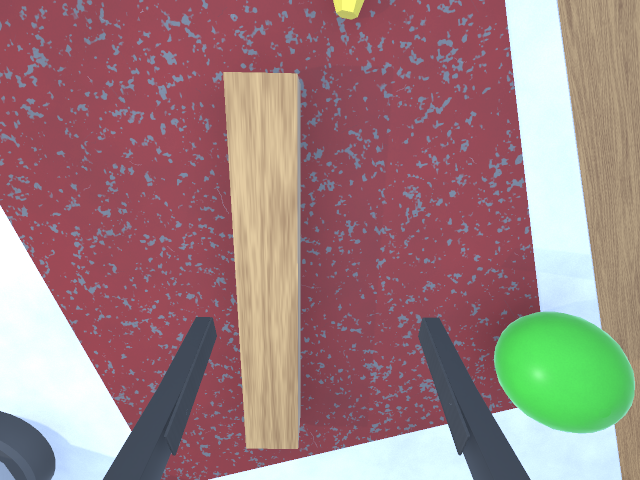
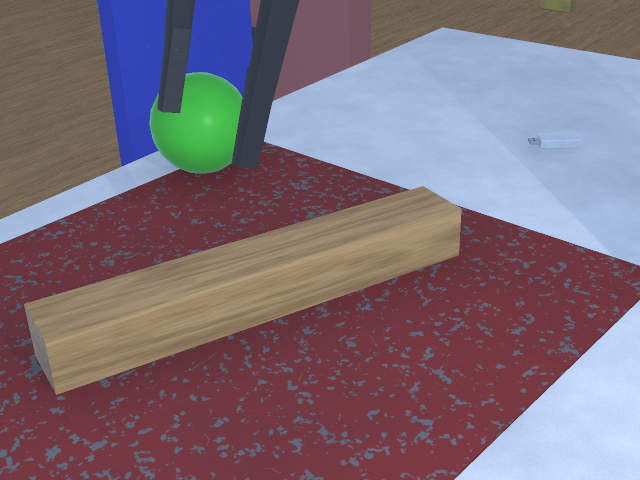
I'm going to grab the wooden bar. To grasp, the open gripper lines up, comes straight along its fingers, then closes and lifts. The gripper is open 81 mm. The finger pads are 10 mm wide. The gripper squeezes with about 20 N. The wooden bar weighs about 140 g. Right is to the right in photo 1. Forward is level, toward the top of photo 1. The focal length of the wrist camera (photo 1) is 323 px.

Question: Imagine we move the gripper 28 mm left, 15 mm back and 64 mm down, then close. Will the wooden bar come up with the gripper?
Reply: Yes.

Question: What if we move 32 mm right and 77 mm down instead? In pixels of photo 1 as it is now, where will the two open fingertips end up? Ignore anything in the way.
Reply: [305, 259] and [434, 260]

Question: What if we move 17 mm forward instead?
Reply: [210, 286] and [423, 286]

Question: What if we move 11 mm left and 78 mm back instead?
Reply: [206, 476] and [381, 476]

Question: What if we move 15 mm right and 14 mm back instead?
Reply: [255, 357] and [453, 358]

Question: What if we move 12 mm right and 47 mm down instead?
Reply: [264, 279] and [415, 279]

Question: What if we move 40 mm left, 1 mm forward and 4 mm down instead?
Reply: [119, 319] and [318, 320]

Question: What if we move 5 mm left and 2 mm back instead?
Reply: [202, 330] and [407, 330]

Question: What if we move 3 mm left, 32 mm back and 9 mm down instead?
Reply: [221, 378] and [401, 378]
